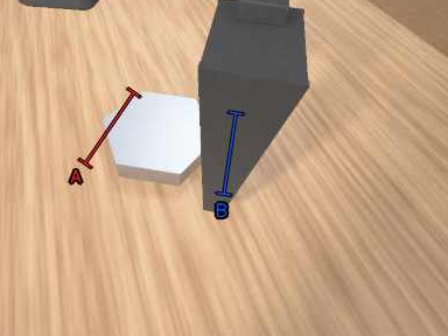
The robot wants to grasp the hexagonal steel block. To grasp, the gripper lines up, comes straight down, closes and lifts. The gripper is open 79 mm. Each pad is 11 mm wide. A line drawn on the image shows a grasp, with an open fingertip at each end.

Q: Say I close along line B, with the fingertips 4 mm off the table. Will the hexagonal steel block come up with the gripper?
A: No
